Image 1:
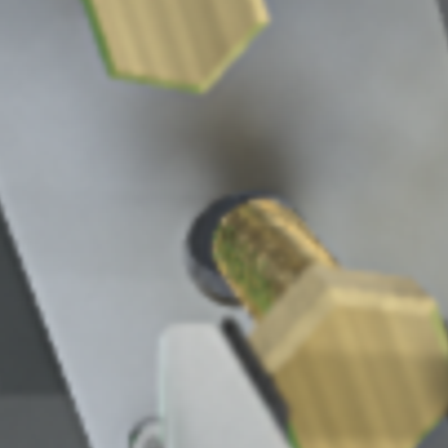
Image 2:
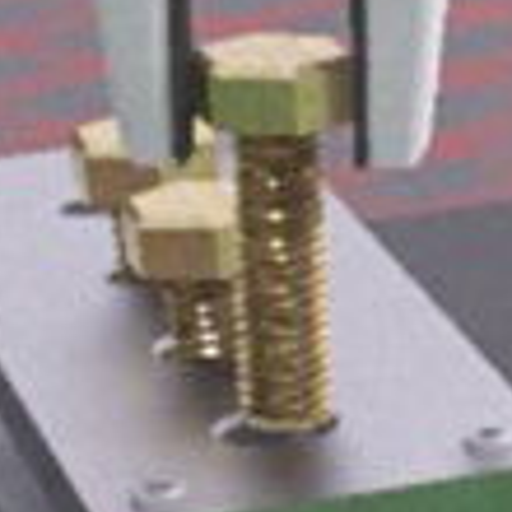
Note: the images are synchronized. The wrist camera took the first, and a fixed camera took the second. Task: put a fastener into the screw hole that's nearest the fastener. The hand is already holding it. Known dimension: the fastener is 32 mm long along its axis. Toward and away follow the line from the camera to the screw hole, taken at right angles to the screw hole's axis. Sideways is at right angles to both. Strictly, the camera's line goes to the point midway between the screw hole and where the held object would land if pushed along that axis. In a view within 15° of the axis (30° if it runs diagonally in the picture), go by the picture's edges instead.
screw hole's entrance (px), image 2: (276, 426)
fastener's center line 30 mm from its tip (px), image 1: (358, 376)
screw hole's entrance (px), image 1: (247, 250)
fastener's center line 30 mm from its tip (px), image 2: (274, 69)
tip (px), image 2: (286, 417)
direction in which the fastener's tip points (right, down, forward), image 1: [0.00, -0.29, 0.96]
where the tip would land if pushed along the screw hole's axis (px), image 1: (257, 240)
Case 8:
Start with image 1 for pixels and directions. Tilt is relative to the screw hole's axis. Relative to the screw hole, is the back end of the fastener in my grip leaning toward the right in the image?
Yes
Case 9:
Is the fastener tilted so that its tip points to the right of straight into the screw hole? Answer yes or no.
no
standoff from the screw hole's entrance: 0 mm
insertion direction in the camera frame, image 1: [0.06, -0.33, 0.94]
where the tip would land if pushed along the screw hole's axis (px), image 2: (286, 422)
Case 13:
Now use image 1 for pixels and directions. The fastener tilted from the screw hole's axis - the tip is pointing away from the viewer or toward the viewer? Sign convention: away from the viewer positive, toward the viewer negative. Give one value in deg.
0.0
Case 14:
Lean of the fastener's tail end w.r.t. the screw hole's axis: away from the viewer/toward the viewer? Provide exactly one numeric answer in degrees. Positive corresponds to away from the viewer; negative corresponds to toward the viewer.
0.0
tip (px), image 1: (258, 242)
